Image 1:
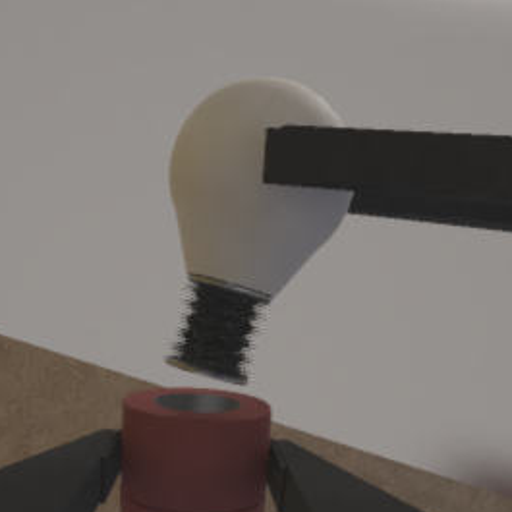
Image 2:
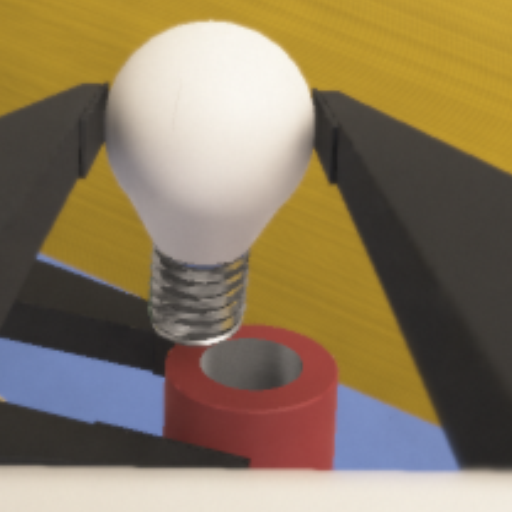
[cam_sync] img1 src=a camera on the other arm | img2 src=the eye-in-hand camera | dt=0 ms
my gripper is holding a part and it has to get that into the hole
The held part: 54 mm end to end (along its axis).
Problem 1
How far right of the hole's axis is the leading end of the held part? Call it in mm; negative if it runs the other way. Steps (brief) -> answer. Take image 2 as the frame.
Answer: Leading end at [196, 316], hole at [251, 362]
Gap along the axis ≈ 7.7 mm
Pushed straight in, it lands at [194, 357]
Its miss has a component of 57.0 px left
Scale that way ≈ 5.72 px/mm
Offset = 57.0 / 5.72 = 10.0 mm
So: -10.0
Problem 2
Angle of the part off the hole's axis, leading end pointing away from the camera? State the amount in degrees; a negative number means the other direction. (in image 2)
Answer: 14
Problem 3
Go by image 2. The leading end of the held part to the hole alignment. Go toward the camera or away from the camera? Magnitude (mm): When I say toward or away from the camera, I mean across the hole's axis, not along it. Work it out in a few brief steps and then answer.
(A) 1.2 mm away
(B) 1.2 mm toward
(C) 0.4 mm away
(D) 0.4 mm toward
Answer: Image 2: leading end at [196, 316], hole at [251, 362]
Image 1: leading end at [205, 373], hole at [197, 401]
Let g be the gap along the axis, d the offset away from image 2's camera, and s the offset to the right in image 2
s ≈ -10.0 mm
In image 2 it looks 7.1 mm out along the axis: 0.88 g + 0.47 d + 0.02 s = 7.1
In image 1 it looks 1.2 mm across the axis (right is positive): -0.97 d - 0.24 s = 1.2
Solving: g = 7.6 mm, d = 1.2 mm
So: B
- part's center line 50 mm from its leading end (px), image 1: [280, 108]
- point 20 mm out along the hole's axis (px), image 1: [202, 303]
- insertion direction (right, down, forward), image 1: [-0.05, 0.98, 0.19]
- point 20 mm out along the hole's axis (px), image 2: [256, 252]
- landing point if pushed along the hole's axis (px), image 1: [203, 413]
